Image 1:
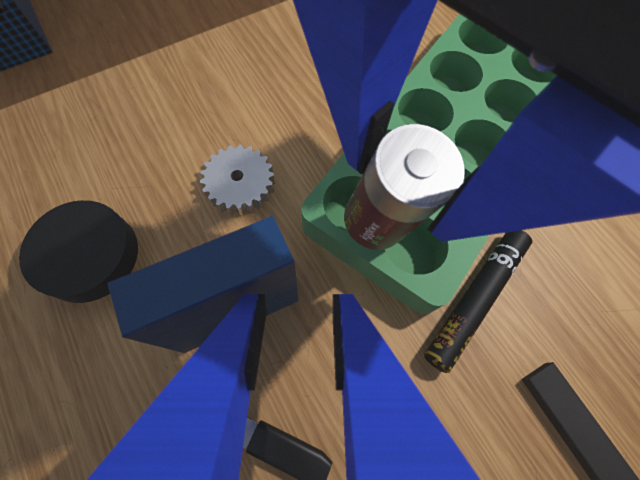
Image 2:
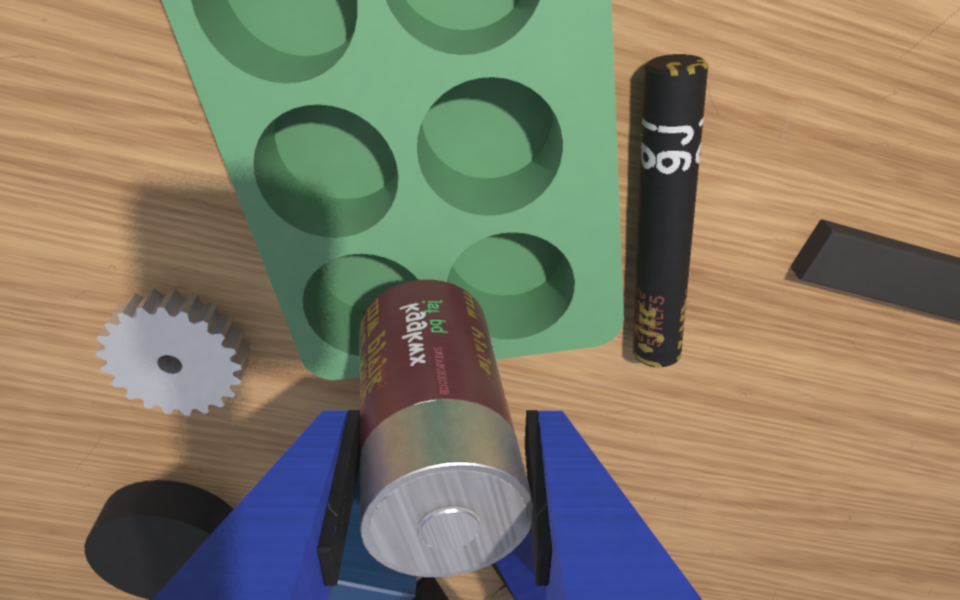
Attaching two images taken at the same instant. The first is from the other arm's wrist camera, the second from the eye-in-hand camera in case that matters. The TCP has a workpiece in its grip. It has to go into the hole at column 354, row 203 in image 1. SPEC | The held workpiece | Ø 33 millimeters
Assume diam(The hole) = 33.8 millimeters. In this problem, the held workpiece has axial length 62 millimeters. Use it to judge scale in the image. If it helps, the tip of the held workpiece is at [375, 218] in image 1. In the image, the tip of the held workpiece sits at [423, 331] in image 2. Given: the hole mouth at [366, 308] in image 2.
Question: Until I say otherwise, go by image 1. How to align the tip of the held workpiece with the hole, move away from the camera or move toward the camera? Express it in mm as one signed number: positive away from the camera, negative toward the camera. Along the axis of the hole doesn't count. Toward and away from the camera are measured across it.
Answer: 8.7
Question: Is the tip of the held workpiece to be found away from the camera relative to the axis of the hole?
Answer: No
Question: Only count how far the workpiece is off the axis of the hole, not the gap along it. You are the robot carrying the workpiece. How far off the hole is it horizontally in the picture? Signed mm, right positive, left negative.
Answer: +13.1 mm
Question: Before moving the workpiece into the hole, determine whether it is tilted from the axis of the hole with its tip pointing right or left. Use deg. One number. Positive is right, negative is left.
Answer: -7
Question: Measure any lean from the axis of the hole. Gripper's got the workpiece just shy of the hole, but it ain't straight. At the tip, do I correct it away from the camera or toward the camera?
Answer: Toward
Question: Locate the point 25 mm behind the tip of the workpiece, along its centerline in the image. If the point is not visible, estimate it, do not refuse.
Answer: [390, 200]
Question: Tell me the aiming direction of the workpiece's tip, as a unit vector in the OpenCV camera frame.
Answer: [-0.12, 0.28, 0.95]
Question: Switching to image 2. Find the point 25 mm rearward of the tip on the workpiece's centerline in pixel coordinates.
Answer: [432, 396]
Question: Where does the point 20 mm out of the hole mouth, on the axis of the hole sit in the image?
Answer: [356, 355]
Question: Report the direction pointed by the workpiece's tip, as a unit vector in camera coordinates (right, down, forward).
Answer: [-0.14, -0.56, 0.81]
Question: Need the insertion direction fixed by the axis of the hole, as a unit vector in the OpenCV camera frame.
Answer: [-0.01, -0.57, 0.82]
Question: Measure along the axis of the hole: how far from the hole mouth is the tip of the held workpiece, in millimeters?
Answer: 7.8 mm
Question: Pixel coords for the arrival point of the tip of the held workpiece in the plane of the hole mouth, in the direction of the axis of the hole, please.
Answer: [425, 314]
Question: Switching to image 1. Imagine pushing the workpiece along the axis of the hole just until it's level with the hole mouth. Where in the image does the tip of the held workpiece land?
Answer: [373, 224]
